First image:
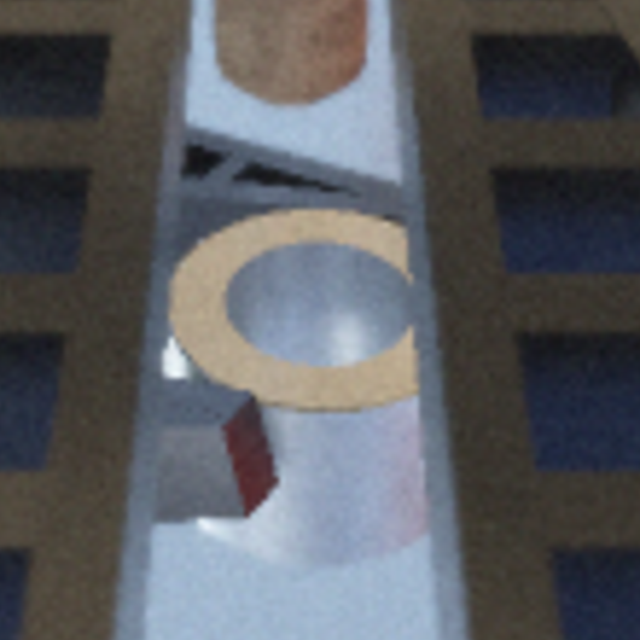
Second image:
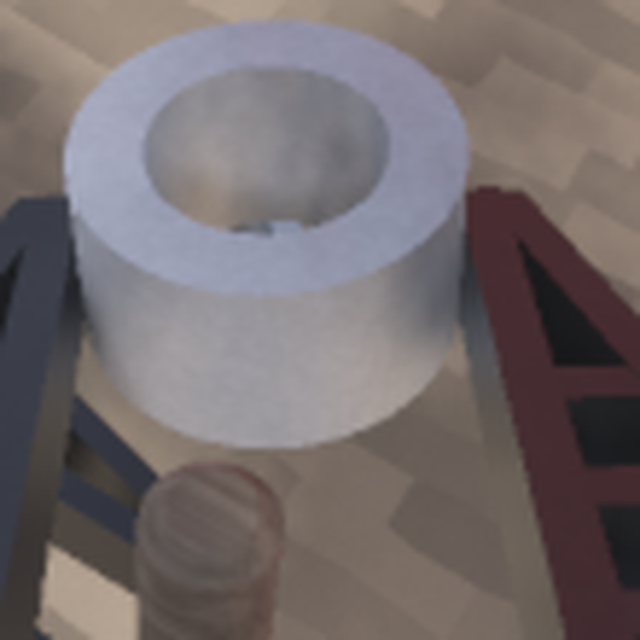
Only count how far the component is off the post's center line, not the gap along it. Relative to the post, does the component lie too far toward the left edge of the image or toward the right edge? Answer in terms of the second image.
It lies too far toward the right edge.

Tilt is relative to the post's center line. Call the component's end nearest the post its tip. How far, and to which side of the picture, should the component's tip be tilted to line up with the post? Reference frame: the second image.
5° to the left

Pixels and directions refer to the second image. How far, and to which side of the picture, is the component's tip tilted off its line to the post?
5° to the right

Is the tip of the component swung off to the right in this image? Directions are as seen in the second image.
Yes.

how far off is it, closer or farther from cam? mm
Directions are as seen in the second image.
farther, 1 mm

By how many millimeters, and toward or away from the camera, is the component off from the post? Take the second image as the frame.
1 mm away from the camera.
